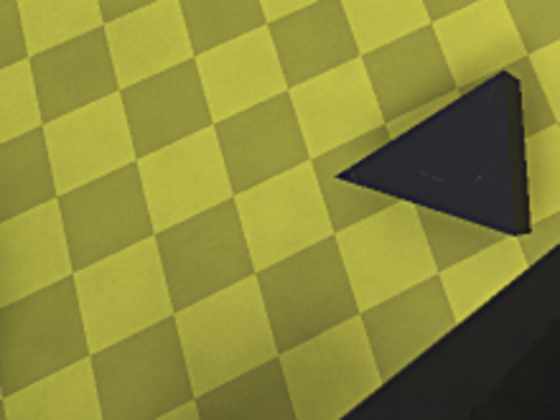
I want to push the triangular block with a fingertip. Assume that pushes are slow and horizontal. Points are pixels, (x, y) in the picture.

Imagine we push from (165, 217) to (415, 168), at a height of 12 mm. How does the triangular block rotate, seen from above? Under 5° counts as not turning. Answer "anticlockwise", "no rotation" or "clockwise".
no rotation
